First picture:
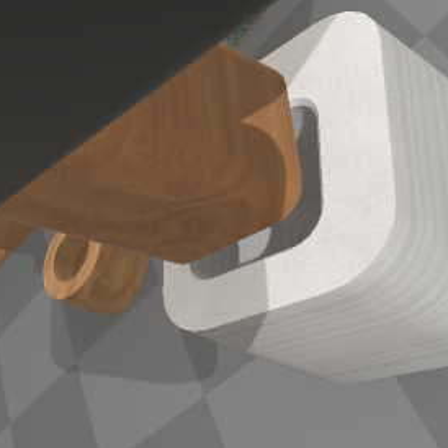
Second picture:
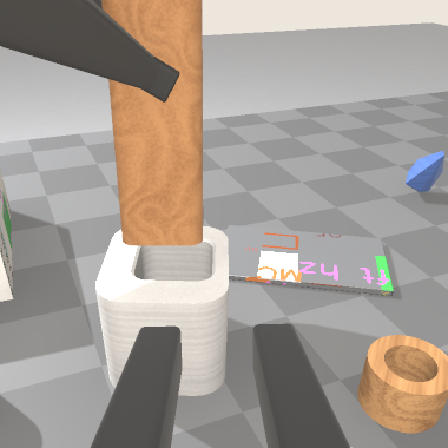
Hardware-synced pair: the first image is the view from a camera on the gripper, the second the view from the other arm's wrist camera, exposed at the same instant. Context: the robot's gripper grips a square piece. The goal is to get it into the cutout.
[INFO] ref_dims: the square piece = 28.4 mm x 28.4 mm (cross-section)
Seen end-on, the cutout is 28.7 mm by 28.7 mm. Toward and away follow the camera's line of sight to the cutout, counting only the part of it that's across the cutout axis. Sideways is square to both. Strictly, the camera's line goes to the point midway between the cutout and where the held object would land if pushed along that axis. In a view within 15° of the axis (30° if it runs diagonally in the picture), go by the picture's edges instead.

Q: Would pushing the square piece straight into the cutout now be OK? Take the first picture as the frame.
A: No. Swing the square piece's tail end 4.9° up in the image and 5.7° farther from the camera, pivoting on its leading end. Move the square piece 1.6 mm down in the image and 3.6 mm farther from the camera. Then guide it straight in.
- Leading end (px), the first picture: [220, 171]
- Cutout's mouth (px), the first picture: [244, 194]
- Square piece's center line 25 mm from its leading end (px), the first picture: [114, 132]
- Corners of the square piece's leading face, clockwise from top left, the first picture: [154, 142], [281, 55], [307, 210], [167, 273]
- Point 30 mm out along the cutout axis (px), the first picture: [125, 133]
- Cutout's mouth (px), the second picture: [174, 257]
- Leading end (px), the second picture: [164, 230]
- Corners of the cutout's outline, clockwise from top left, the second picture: [142, 237], [213, 239], [211, 279], [131, 278]
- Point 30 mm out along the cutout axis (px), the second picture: [172, 183]
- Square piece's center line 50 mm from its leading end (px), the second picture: [158, 85]
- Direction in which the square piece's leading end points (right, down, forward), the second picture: [-0.01, 0.88, 0.47]
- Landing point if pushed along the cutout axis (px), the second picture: [165, 255]
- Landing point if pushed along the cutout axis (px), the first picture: [261, 193]
